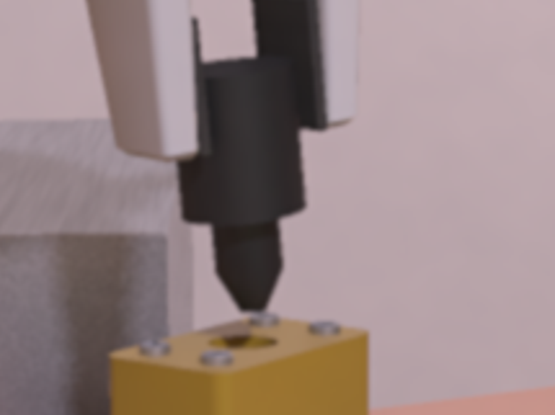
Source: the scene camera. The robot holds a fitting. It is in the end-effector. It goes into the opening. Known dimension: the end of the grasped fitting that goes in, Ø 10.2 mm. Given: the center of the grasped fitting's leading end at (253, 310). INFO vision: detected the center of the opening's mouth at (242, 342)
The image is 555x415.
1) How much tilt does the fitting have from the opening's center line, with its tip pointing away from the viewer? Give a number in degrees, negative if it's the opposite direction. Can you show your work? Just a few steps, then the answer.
If it were straight, the fitting would be seen about 79° from end-on
It's seen about 76° from end-on
Its tail end leans 79 - 76 = 3° toward the viewer, so its tip points away from the viewer
Final answer: 3
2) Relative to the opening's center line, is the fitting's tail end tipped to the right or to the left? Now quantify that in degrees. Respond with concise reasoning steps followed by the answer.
Tip at (253, 310)
30 mm back along its center line: (234, 110)
If it were straight, that would be at (251, 108)
The difference has a component of 17.4 px to the left
At about 6.92 px/mm, that's 17.4 / 6.92 = 2.5 mm
Its tail end leans asin(2.5 / 30) = 5° that way, so its tip points to the right
Final answer: left, 5 deg
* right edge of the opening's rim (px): (278, 341)
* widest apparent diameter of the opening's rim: 70 px
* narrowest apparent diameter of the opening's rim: 14 px
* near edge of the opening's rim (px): (242, 349)
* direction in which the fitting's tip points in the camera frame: [0.12, 0.96, 0.25]
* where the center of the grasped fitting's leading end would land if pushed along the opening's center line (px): (253, 344)
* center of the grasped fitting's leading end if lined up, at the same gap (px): (242, 307)
